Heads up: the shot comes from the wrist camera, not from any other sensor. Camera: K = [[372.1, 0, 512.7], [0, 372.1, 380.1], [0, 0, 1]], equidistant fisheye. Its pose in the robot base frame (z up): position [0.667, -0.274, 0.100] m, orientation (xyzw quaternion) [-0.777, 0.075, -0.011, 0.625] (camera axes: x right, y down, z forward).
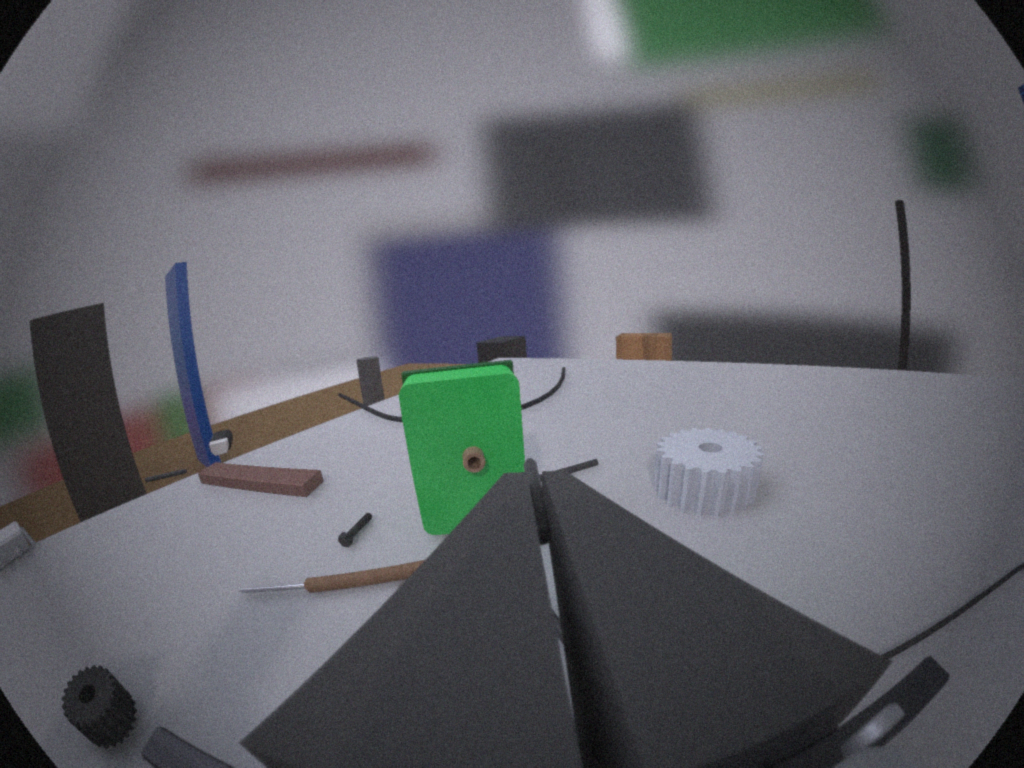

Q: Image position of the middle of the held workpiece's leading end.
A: (529, 461)

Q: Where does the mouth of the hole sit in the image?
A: (474, 462)

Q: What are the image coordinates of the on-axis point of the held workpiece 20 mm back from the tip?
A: (534, 490)

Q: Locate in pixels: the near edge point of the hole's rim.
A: (472, 457)

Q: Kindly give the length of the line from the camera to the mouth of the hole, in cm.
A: 14.8 cm

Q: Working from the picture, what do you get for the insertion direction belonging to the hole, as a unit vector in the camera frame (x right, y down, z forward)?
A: [-0.16, -0.21, 0.97]

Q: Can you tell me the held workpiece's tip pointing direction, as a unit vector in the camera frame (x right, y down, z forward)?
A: [-0.02, -0.18, 0.98]

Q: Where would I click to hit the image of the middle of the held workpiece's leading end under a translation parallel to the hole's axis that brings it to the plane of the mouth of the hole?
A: (516, 433)

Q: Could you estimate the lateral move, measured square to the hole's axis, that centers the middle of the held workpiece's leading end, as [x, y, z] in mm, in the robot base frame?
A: [-17.5, -0.5, -10.2]

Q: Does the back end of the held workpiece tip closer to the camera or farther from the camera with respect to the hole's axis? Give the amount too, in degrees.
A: 3 deg closer

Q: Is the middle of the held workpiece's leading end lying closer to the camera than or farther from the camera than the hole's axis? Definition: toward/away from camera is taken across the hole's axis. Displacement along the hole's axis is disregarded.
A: closer

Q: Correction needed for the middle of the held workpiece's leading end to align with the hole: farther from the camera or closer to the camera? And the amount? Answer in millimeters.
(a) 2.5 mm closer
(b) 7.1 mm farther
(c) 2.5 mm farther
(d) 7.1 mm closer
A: b

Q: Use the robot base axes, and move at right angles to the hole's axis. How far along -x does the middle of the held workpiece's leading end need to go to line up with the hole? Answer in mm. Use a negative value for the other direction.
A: 17.5

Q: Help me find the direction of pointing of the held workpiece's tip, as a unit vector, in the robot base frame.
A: [0.11, 0.99, -0.04]

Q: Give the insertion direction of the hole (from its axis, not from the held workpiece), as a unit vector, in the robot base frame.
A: [-0.03, 1.00, 0.00]

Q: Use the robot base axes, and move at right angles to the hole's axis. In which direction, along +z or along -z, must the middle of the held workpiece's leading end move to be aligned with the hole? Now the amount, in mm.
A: 10.2 mm -z

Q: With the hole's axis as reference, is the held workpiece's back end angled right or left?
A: left

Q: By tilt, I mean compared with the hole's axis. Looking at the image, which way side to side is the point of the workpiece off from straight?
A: Right
